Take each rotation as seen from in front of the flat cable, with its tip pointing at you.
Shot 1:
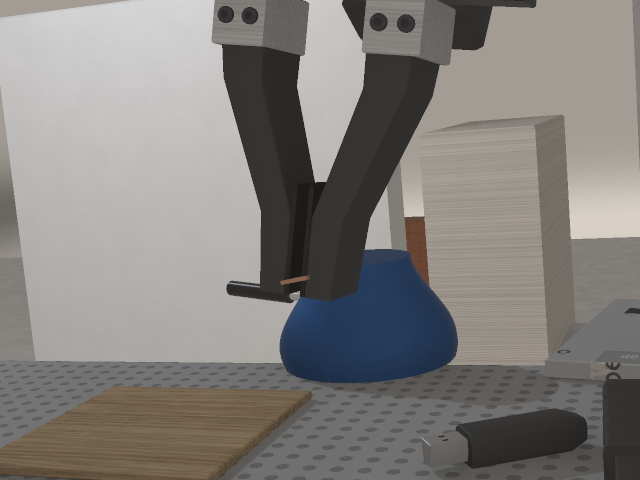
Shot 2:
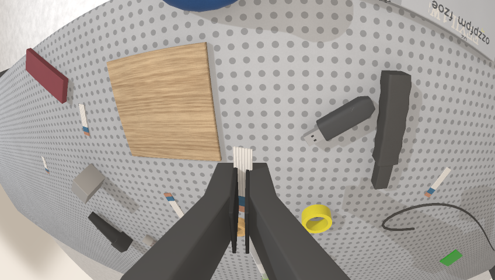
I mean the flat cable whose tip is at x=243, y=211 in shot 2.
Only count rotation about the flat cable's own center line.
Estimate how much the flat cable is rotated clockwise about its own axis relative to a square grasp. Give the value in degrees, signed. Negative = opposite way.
-19
